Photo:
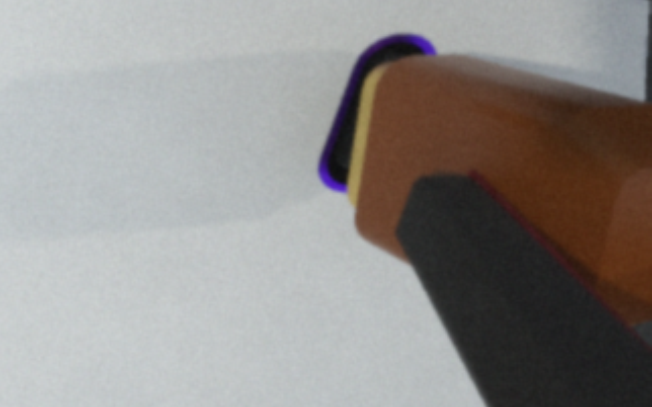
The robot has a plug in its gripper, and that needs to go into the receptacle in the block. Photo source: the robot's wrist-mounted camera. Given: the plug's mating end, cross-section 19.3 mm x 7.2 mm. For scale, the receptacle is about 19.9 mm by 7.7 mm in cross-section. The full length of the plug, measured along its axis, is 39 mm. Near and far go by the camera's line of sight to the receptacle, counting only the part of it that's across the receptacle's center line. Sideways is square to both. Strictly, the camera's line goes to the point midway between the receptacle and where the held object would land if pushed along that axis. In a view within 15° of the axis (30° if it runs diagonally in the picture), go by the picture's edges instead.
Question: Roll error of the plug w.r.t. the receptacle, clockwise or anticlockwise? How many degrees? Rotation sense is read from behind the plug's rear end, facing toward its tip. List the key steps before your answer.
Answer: Across its tip, its midline runs from (370, 212) to (395, 60)
Matched to the receptacle, that would run from (364, 212) to (401, 60)
So it's rolled about 5° anticlockwise
Answer: anticlockwise, 5 deg

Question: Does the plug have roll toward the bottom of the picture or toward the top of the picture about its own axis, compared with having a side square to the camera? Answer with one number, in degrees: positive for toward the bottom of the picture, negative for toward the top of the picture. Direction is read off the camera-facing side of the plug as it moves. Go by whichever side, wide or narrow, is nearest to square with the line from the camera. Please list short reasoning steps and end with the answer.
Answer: Across its tip, its midline runs from (370, 212) to (395, 60)
Square to the camera, that would run from (341, 207) to (425, 65)
So it's rolled about 23° toward the bottom of the picture
Answer: +23

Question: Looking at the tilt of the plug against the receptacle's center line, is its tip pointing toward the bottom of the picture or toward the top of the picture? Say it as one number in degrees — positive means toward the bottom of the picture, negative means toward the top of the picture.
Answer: +12

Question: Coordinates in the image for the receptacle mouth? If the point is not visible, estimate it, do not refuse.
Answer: (375, 116)

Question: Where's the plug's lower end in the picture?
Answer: (382, 138)

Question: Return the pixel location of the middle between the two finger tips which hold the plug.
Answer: (533, 199)

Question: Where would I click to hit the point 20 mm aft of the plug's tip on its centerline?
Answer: (498, 184)

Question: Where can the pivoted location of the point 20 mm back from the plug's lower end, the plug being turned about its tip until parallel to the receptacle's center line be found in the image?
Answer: (471, 219)

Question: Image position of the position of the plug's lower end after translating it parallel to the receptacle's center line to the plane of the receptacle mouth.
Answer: (369, 125)

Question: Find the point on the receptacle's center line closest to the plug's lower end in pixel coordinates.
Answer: (389, 128)
